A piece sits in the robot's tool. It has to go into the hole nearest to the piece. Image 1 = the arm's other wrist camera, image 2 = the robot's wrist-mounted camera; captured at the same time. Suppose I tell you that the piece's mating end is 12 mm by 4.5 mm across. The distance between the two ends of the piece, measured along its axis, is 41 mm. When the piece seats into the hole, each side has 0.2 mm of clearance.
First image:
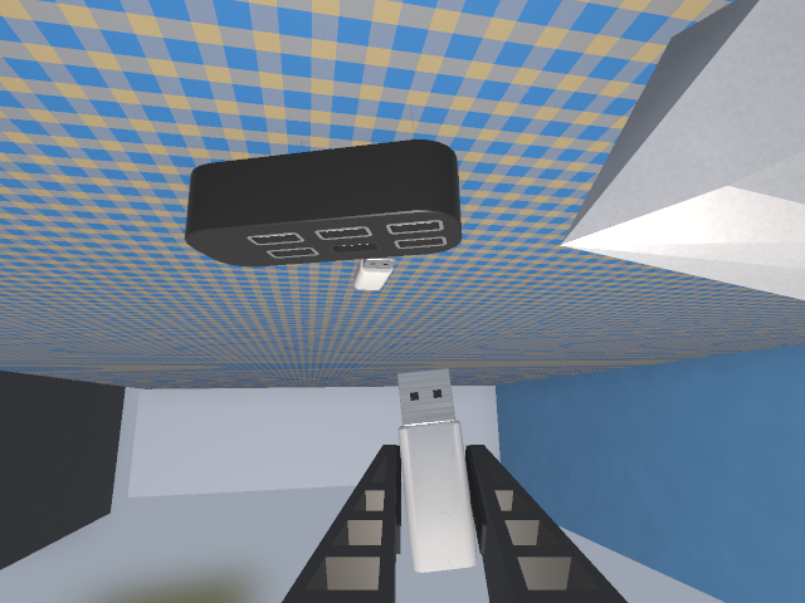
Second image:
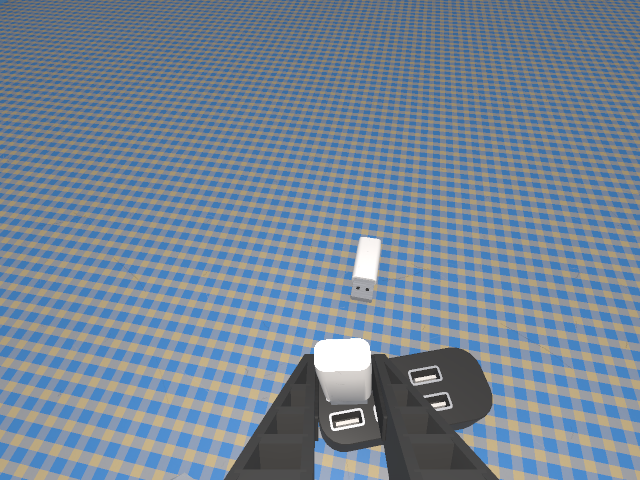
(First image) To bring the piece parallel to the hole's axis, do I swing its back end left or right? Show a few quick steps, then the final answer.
Tip at (422, 371)
30 mm back along its center line: (438, 507)
If it were straight, that would be at (426, 507)
The difference has a component of 11.6 px right
At about 4.55 px/mm, that's 11.6 / 4.55 = 2.5 mm
Its back end leans asin(2.5 / 30) = 5° that way, so its tip points left
Answer: left
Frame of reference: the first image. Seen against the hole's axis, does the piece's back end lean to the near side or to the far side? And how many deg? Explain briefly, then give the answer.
If it were straight, the piece would be seen about 85° from end-on
It's seen about 85° from end-on
Its back end leans 85 - 85 = 0°
Answer: 0 degrees
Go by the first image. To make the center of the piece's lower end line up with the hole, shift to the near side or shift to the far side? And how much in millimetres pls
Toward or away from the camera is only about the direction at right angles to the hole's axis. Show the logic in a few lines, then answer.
Tip at (422, 371), hole at (415, 227)
Gap along the axis ≈ 36.6 mm
Pushed straight in, it lands at (418, 226)
Its miss has a component of 0.8 px to the near side
Scale that way ≈ 1.53 px/mm
Offset = 0.8 / 1.53 = 0.5 mm
Answer: far side, 0.5 mm
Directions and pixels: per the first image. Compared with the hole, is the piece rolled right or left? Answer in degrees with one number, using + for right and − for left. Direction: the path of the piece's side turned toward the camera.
10
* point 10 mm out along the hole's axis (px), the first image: (416, 264)
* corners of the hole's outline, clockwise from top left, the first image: (389, 225), (438, 221), (440, 228), (393, 232)
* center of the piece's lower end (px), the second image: (348, 397)
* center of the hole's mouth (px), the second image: (346, 419)
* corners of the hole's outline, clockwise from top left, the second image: (331, 415), (360, 410), (363, 422), (333, 428)
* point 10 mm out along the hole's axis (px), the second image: (347, 413)
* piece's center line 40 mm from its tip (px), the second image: (342, 356)
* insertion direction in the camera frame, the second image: [0.02, 0.61, 0.79]
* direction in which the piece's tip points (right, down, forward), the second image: [0.11, 0.60, 0.79]
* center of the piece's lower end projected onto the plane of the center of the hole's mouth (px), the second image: (345, 420)
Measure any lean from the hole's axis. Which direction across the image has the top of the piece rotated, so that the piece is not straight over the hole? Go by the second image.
Left
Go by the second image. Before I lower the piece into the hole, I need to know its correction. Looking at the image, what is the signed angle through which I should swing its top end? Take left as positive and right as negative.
-5°
